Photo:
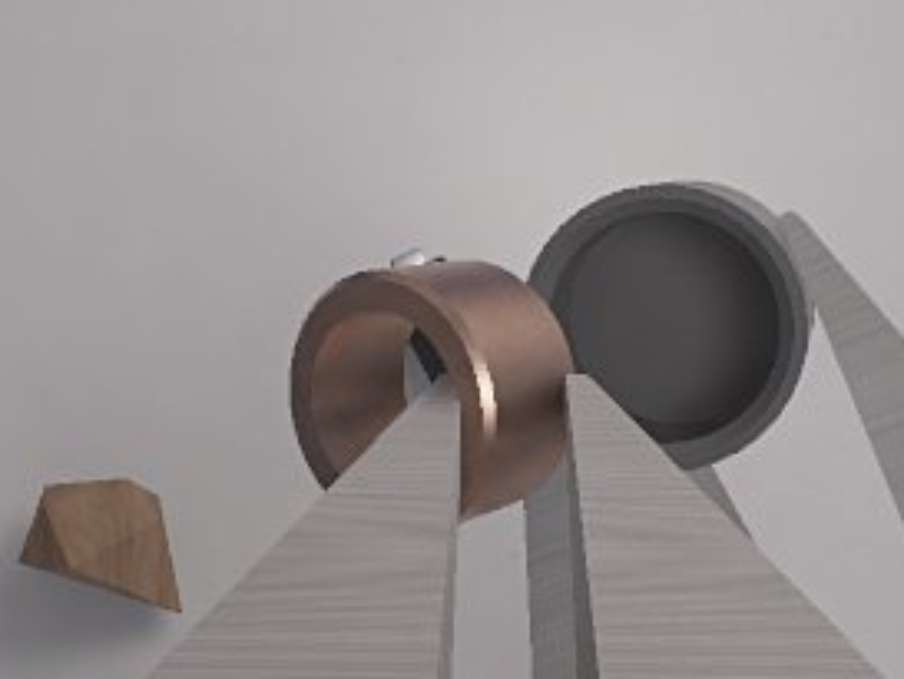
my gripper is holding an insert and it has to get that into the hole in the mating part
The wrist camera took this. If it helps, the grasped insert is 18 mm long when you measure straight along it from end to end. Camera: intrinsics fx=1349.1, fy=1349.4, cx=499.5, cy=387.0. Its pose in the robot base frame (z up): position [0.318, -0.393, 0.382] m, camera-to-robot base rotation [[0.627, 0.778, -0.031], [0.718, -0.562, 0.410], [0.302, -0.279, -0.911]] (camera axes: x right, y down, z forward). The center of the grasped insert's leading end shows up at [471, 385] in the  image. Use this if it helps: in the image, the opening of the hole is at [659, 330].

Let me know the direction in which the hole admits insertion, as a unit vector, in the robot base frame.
[0.00, 0.66, -0.75]

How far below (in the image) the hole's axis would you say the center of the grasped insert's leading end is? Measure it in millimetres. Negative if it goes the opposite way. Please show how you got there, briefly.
Leading end at [471, 385], hole at [659, 330]
Gap along the axis ≈ 21.2 mm
Pushed straight in, it lands at [510, 361]
Its miss has a component of 36.4 px down in the image
Scale that way ≈ 6.8 px/mm
Offset = 36.4 / 6.8 = 5.4 mm
Answer: +5.4

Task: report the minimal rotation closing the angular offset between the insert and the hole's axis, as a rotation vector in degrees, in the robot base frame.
[-17, 10, 9]

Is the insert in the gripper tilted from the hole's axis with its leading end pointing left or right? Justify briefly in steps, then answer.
Leading end at [471, 385]
10 mm back along its center line: [423, 396]
If it were straight, that would be at [449, 397]
The difference has a component of 27.8 px left
At about 7.55 px/mm, that's 27.8 / 7.55 = 3.7 mm
Its tail end leans asin(3.7 / 10) = 22° that way, so its leading end points right
Answer: Right

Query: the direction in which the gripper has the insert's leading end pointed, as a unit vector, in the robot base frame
[0.23, 0.83, -0.50]
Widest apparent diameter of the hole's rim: 236 px
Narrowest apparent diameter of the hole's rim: 231 px
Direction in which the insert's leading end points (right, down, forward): [0.59, -0.15, 0.79]
